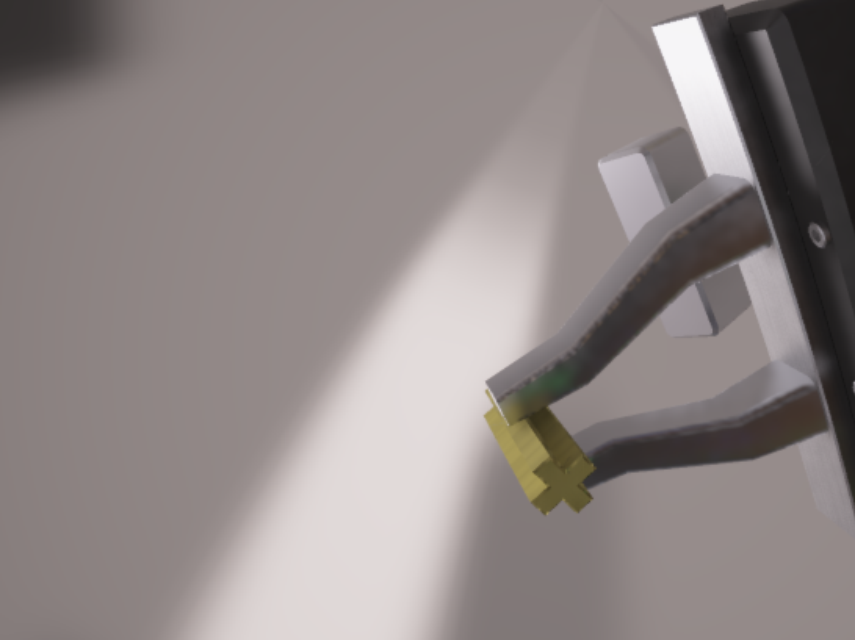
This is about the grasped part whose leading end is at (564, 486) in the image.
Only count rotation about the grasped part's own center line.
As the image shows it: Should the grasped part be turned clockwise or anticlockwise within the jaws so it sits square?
clockwise
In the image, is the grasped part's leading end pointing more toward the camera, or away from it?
toward
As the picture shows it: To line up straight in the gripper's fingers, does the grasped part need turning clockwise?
yes
